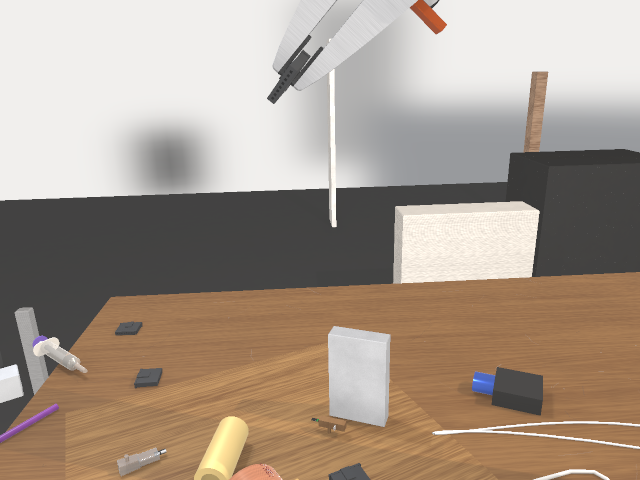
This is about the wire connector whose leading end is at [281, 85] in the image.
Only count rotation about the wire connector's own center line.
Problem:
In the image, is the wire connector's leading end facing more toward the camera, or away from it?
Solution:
toward

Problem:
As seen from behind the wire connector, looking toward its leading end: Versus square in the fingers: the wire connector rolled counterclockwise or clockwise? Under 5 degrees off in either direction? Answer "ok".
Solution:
ok
